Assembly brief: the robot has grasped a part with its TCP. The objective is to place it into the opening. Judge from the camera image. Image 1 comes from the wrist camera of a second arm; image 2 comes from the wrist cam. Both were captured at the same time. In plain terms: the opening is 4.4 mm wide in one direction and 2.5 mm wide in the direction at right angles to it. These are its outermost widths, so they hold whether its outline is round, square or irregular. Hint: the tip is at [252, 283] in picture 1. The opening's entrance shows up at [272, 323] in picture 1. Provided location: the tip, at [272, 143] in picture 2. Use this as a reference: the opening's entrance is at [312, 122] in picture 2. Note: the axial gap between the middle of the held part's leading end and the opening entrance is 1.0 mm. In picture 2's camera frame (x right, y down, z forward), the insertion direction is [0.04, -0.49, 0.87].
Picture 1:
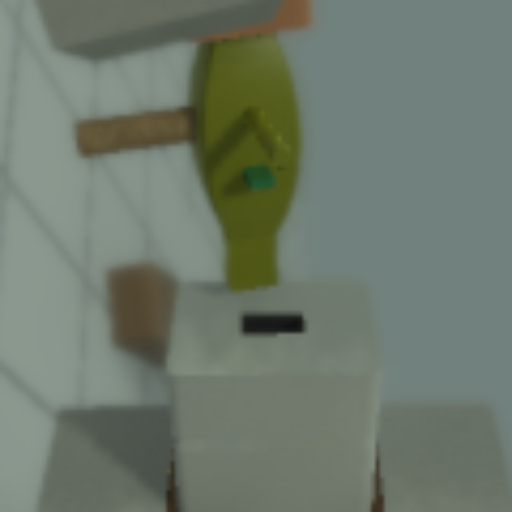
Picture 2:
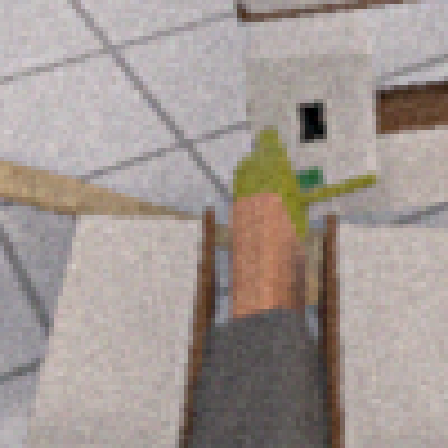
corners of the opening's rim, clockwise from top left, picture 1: [244, 315], [301, 314], [302, 332], [243, 333]
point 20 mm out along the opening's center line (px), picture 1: [270, 52]
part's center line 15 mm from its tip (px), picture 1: [241, 93]
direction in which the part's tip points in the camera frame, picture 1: [0.06, 0.80, 0.60]
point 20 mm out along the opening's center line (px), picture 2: [314, 212]
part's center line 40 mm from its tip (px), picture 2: [263, 384]
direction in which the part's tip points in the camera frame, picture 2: [0.04, -0.51, 0.86]
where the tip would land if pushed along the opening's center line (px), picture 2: [273, 139]
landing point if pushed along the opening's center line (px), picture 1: [252, 294]

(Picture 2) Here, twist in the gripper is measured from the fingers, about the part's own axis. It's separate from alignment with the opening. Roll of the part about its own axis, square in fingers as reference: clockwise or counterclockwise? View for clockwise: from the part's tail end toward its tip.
counterclockwise

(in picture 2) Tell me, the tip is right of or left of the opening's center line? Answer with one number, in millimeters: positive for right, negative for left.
-4.2

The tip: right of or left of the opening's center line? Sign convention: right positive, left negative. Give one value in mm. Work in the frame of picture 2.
-4.2

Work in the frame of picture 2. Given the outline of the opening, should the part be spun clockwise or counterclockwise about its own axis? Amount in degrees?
Can't tell exactly from this view: probably between 40 degrees clockwise and 10 degrees clockwise. I'd look again from closer, or from another side.

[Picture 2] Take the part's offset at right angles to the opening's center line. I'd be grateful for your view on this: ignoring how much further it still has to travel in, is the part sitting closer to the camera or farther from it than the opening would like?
farther

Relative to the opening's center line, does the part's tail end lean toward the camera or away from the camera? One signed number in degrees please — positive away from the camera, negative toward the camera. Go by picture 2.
1

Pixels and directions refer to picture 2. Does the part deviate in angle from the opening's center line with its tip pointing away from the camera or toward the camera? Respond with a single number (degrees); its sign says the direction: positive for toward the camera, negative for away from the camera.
1

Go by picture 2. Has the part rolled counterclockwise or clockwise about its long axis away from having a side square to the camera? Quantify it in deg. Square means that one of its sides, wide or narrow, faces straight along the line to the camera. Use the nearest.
Unclear from this view: somewhere between 11 degrees counterclockwise and 43 degrees counterclockwise. I'd look again from closer, or from another side.

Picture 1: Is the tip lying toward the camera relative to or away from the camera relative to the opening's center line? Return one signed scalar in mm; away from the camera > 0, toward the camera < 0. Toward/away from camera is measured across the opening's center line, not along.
4.5

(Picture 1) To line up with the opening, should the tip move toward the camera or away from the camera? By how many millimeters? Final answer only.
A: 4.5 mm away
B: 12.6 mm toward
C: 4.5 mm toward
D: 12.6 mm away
C
